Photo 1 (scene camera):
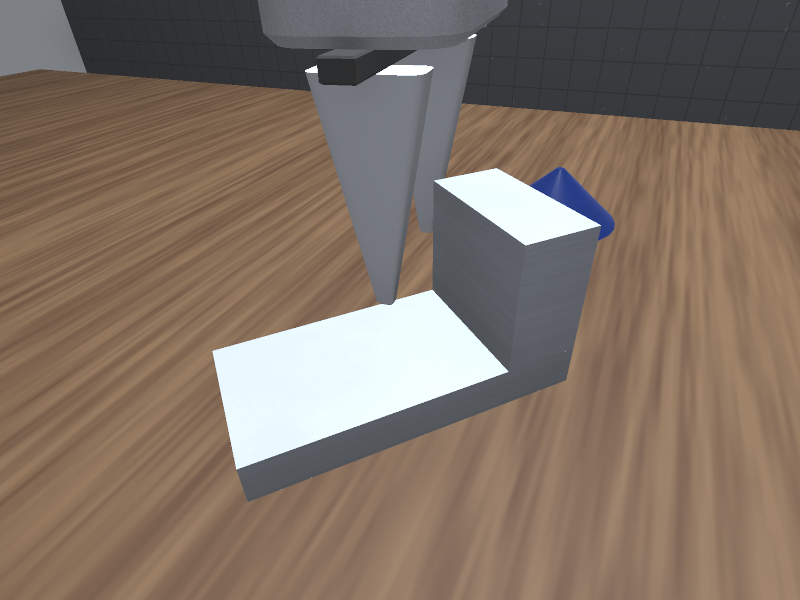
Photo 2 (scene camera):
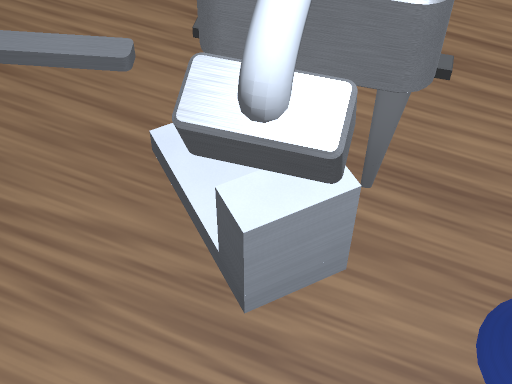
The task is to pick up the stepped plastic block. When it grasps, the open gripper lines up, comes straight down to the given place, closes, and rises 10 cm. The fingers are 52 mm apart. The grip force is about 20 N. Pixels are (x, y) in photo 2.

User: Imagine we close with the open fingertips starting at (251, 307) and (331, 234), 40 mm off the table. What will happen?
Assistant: A finger hits the stepped plastic block on the way in.
